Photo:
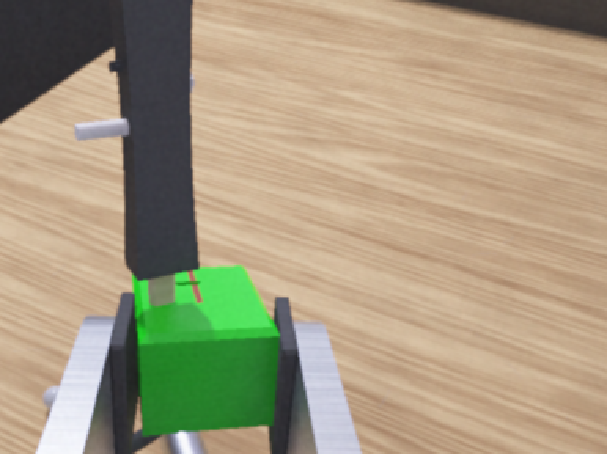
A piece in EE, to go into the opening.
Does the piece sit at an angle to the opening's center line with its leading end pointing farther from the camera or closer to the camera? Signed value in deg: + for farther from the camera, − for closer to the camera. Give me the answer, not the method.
+4
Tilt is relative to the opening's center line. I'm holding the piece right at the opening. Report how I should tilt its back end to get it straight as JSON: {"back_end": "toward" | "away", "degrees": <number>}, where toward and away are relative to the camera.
{"back_end": "away", "degrees": 4}
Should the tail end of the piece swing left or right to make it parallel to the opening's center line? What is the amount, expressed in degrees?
Right, 1 degree
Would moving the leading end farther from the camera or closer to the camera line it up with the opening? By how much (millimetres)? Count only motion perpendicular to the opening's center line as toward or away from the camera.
Farther, 8 mm
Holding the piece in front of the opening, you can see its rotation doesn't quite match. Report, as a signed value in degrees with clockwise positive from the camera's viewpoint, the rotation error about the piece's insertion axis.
-15 degrees
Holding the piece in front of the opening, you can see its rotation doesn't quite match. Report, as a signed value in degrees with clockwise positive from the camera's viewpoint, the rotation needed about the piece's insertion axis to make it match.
+15 degrees
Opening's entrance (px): (187, 283)
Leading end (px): (163, 302)
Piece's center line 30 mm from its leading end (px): (154, 100)
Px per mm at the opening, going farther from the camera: 2.5
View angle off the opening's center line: 67 degrees
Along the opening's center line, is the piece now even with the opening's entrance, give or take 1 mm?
Yes
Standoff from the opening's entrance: 0 mm
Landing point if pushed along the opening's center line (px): (163, 304)
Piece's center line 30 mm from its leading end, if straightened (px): (159, 97)
